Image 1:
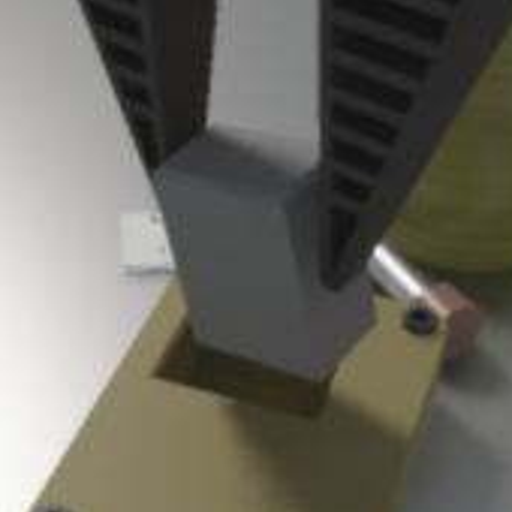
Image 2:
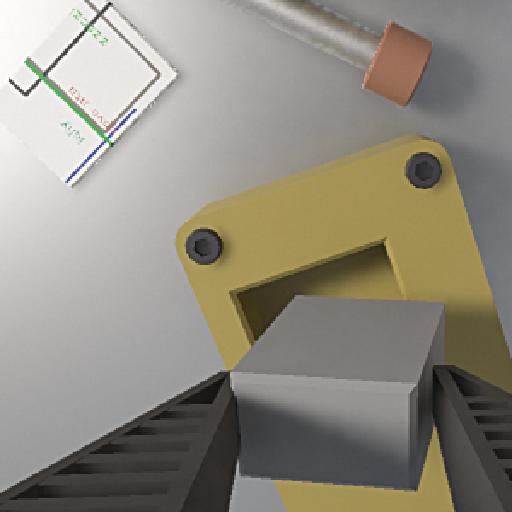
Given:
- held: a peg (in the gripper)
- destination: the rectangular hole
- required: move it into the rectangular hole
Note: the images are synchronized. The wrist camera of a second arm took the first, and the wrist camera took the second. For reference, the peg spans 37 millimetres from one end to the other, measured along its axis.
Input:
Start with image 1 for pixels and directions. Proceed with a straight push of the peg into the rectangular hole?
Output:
No. Tilt the peg's back end 13.7 deg right and 3.3 deg towards the camera, pivoting on its leading end. Turn it 18.4 deg counterclockwise, as seen from its back end. Shift the peg 6.0 mm left and 6.0 mm away from the camera. Then slide it straight in.
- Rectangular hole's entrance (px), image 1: (252, 359)
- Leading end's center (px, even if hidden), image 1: (286, 337)
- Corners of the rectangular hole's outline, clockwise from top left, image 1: (194, 307), (346, 344), (315, 417), (154, 374)
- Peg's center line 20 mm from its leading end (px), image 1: (265, 243)
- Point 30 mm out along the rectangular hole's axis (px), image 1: (259, 229)
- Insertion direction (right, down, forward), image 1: [-0.01, 0.77, 0.64]
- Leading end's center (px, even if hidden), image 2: (371, 341)
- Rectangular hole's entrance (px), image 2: (327, 317)
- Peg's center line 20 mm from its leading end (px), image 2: (348, 386)
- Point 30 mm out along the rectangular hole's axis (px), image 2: (325, 366)
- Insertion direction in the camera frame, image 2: [-0.07, -0.29, 0.95]
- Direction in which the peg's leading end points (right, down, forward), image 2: [0.16, -0.37, 0.91]
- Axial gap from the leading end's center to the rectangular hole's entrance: 11.3 mm
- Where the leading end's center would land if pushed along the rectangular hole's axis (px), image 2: (369, 324)
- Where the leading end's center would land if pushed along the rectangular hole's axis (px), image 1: (283, 383)
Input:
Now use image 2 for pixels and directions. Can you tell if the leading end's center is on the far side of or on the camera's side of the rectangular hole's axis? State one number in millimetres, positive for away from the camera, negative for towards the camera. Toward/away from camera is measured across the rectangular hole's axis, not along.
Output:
1.8
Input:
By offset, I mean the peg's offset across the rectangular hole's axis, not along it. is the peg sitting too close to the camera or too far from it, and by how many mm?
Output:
too far from the camera, 1.8 mm
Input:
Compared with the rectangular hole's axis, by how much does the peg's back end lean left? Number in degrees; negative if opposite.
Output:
13.3
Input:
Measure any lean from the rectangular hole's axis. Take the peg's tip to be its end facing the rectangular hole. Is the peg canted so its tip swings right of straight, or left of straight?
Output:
Right
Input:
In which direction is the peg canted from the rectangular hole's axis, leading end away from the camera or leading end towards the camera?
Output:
Towards
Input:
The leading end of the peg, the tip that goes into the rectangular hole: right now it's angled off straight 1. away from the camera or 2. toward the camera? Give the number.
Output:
2
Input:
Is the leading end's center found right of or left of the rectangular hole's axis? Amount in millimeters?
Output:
8.2 mm right
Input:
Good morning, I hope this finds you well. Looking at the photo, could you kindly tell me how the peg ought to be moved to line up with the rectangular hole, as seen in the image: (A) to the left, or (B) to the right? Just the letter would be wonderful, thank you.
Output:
A
